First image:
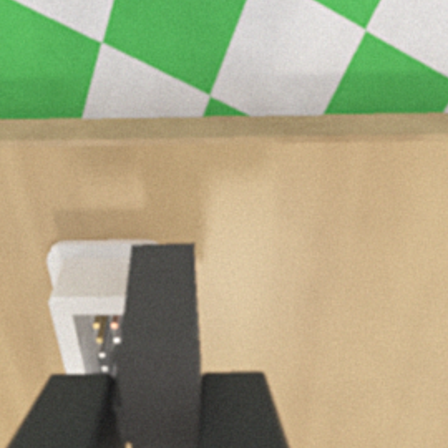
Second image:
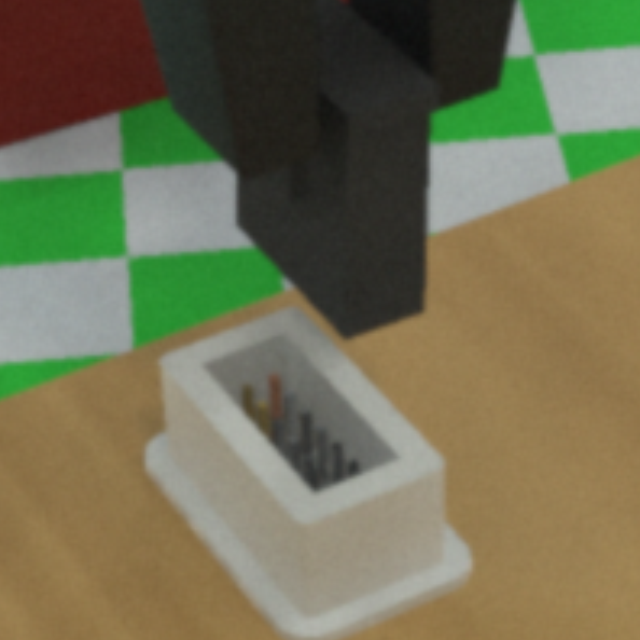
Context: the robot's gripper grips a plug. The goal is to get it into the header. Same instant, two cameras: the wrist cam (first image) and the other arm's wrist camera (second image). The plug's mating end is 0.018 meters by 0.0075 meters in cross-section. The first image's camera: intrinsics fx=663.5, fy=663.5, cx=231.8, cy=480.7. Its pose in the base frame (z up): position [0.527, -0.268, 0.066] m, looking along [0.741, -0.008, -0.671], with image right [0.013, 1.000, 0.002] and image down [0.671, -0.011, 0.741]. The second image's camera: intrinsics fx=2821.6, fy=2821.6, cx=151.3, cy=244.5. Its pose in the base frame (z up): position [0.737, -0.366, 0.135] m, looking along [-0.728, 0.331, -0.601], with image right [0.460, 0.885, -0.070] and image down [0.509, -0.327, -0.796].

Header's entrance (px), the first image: (110,368)
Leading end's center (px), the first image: (169,307)
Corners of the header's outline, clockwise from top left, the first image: (71,314), (129,313), (144,415), (94,415)
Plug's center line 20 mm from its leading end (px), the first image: (165,412)
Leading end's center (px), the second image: (328,270)
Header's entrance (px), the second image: (298,410)
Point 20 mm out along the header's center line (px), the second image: (288,206)
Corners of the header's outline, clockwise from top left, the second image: (200,364), (284,332), (401,458), (314,493)
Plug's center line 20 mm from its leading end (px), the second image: (329,67)
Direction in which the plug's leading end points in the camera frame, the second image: [0.03, 0.80, 0.59]
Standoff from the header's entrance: 2.4 mm
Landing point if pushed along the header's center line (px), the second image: (329,293)
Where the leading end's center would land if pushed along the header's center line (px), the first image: (170,297)

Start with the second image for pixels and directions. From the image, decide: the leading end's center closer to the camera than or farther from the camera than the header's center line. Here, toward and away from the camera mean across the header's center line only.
Farther

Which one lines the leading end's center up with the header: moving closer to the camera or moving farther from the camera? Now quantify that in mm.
Closer, 14.8 mm

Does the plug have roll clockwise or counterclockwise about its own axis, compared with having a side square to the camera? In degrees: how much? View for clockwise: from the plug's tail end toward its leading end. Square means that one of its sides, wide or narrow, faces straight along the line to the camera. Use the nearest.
Counterclockwise, 31 degrees

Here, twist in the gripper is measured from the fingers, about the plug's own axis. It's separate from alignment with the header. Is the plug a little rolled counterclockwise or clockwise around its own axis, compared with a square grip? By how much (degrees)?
0 degrees

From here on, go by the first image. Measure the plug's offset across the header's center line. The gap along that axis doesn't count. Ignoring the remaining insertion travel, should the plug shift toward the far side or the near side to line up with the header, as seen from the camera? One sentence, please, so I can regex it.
It should shift toward the far side.

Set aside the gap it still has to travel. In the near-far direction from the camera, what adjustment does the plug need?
Move it farther from the camera.
